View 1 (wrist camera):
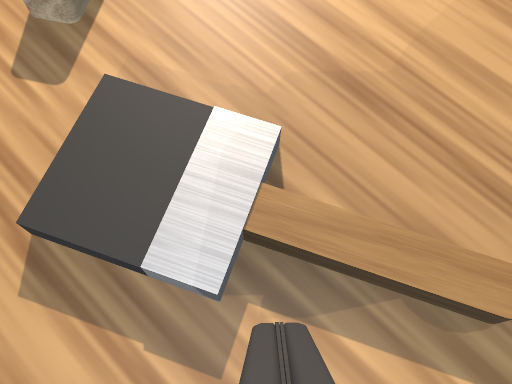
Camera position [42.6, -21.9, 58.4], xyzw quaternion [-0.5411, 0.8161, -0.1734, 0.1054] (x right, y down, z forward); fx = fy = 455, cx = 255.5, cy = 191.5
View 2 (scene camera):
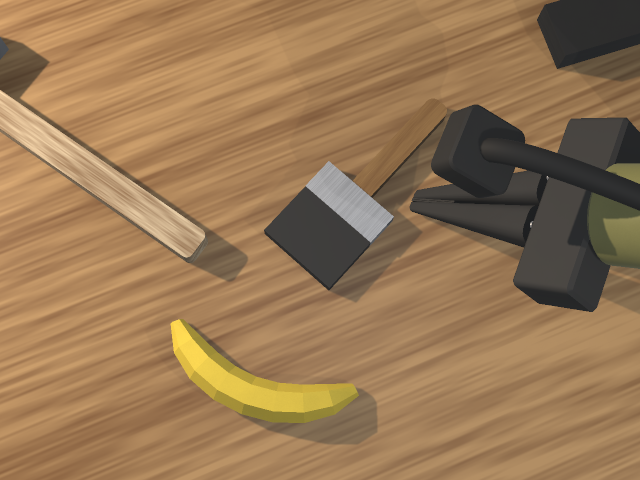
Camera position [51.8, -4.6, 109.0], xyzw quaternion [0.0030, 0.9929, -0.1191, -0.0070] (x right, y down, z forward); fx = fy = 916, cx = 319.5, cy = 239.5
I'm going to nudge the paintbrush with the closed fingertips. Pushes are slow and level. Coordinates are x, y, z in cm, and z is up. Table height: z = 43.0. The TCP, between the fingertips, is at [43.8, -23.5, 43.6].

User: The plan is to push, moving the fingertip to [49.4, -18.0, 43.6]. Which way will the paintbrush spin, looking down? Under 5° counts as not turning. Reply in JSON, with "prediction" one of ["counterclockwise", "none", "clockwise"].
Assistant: {"prediction": "clockwise"}

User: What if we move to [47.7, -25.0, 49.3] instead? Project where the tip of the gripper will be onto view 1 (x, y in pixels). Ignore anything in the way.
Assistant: [287, 115]

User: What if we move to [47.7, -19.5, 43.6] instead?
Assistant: [122, 262]
